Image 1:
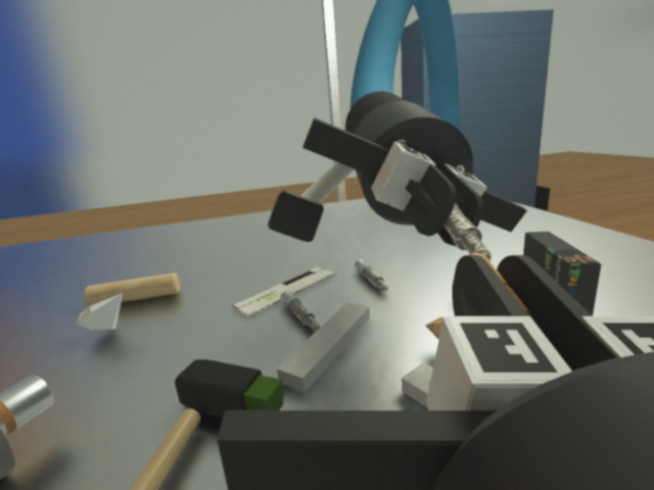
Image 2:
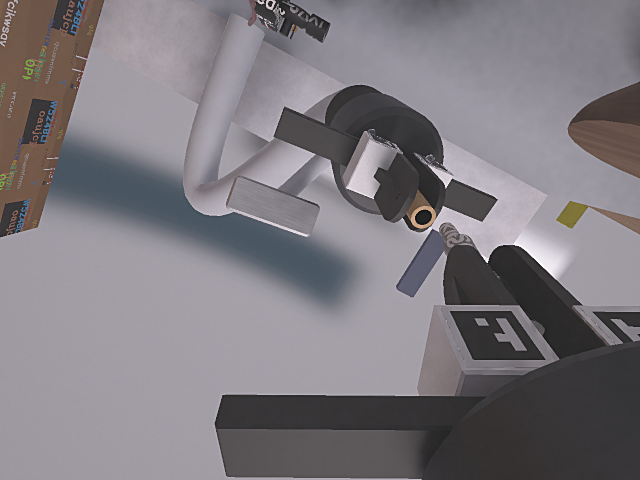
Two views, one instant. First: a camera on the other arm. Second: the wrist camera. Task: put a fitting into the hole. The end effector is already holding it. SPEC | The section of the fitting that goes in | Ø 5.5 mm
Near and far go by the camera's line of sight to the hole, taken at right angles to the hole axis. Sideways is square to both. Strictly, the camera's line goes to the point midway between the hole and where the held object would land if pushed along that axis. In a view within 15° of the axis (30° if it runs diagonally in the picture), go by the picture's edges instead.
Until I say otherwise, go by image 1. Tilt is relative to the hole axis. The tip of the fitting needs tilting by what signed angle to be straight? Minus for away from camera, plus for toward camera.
+2°
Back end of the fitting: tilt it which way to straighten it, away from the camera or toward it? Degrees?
Away from the camera, 2°
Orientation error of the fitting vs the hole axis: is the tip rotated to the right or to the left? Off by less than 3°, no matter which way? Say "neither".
neither
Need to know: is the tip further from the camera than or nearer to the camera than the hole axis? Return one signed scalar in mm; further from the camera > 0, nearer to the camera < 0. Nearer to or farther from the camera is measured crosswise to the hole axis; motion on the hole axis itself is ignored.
5.0
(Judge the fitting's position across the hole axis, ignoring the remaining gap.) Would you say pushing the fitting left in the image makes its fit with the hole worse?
No
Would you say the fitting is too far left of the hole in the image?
No
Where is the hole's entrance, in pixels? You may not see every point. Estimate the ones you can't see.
[473, 266]
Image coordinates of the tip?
[485, 260]
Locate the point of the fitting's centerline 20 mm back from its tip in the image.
[462, 231]
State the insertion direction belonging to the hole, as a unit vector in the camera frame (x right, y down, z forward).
[0.00, 0.47, -0.89]
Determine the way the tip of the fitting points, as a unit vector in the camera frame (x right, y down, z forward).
[0.04, 0.48, -0.88]
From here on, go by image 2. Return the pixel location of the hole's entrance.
[423, 217]
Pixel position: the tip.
[445, 227]
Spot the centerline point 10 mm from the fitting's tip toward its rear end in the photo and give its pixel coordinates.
[454, 240]
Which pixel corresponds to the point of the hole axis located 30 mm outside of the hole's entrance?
[452, 260]
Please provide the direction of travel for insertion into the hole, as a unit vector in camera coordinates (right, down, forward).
[-0.03, -0.48, 0.88]
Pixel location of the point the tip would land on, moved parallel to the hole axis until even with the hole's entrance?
[439, 219]
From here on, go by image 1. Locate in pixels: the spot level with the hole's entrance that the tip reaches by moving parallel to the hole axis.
[493, 270]
